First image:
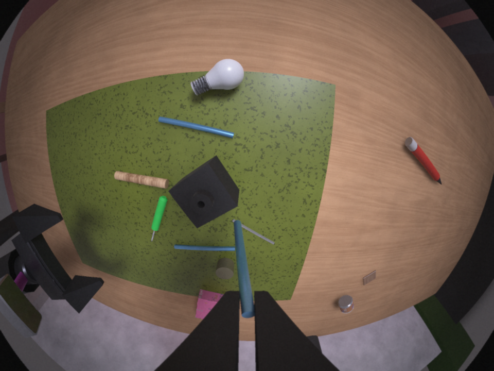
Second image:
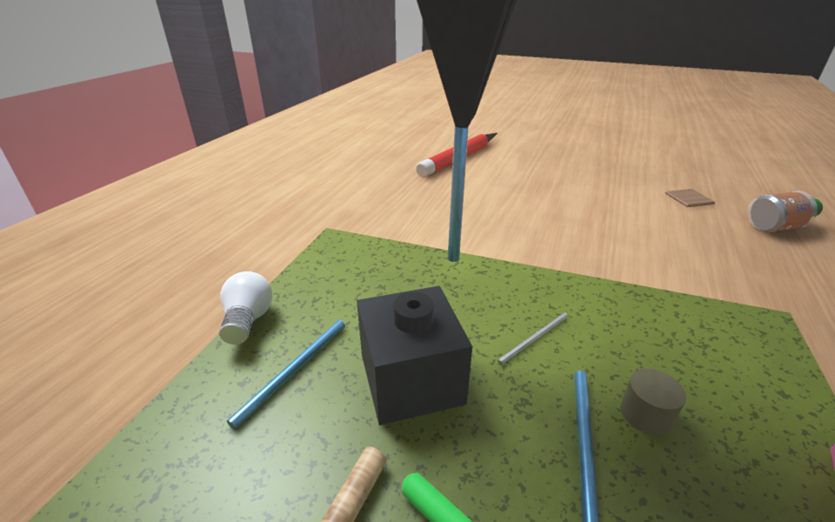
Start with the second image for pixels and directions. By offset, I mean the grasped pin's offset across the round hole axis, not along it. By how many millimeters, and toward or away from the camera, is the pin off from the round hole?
24.0 mm away from the camera.

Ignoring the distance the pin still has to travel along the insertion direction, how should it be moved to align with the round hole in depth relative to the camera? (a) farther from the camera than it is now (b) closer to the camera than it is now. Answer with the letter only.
b

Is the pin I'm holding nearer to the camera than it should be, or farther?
It's farther than it should be.

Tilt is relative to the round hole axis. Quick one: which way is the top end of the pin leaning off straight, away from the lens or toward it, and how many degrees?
Away from the lens, 6°

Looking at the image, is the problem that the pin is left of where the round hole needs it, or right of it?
It's right of it.

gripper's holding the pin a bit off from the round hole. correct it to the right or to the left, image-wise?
to the left
